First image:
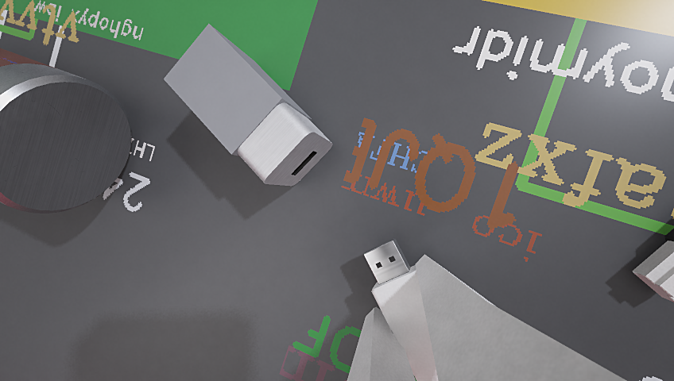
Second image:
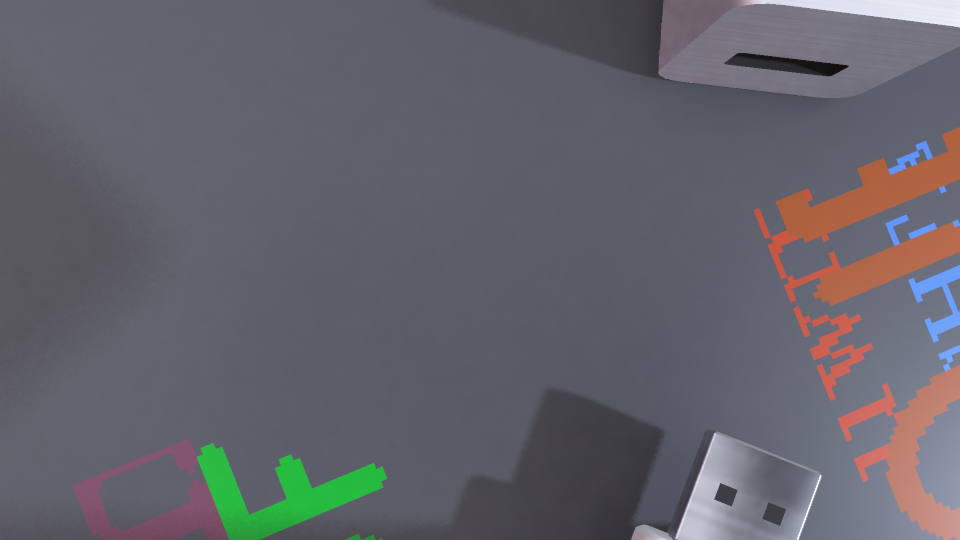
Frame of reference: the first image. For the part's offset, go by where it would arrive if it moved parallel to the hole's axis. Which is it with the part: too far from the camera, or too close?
Too close to the camera, 2 mm.

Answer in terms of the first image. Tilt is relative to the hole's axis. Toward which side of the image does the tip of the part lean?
Right

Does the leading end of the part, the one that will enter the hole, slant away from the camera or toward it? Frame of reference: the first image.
toward

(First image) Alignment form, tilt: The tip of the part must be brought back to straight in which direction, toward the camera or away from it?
The tip must be brought back 4° away from the camera.

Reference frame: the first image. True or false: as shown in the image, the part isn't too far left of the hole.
False

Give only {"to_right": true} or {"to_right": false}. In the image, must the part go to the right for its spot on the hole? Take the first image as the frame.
{"to_right": true}

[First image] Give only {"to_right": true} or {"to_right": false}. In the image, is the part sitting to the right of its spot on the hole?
{"to_right": false}
